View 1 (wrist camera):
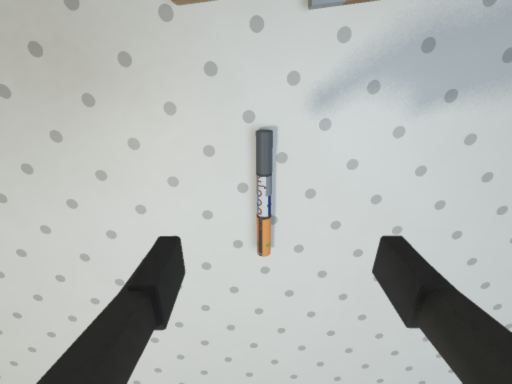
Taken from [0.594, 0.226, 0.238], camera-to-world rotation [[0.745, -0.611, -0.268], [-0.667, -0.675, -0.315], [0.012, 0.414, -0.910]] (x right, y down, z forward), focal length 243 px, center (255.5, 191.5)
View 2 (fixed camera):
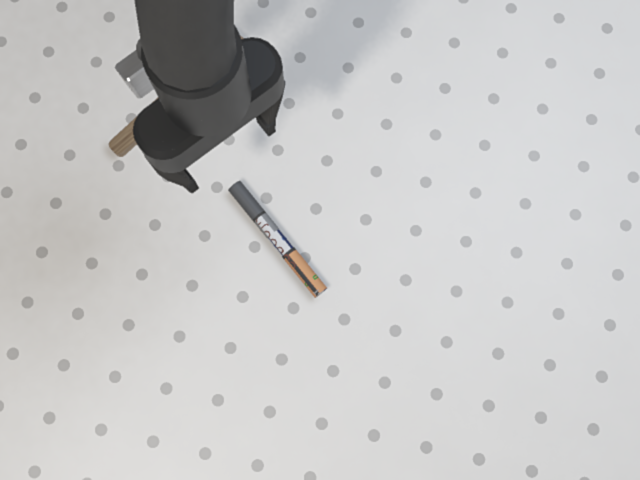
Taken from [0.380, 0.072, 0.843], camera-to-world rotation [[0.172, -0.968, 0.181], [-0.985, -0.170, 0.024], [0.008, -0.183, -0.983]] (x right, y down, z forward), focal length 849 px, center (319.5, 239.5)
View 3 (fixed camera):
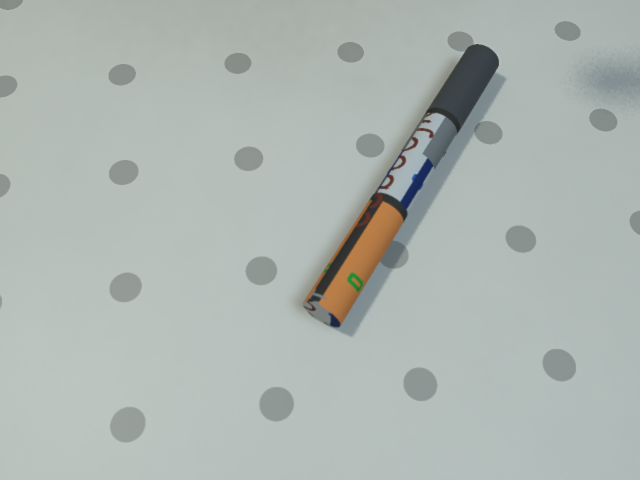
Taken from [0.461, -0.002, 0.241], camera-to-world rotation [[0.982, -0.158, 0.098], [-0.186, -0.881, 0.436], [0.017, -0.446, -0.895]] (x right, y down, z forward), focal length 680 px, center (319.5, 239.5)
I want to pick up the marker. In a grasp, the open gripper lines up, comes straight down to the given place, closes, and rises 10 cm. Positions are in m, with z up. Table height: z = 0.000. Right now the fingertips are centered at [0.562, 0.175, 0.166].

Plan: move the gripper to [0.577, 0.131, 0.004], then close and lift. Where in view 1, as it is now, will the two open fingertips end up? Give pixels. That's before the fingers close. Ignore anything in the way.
[268, 169] and [337, 169]

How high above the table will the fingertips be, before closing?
0.004 m

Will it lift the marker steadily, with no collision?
No

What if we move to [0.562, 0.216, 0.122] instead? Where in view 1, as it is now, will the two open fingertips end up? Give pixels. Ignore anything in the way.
[141, 145] and [290, 145]

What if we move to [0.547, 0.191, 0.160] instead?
[131, 242] and [315, 241]
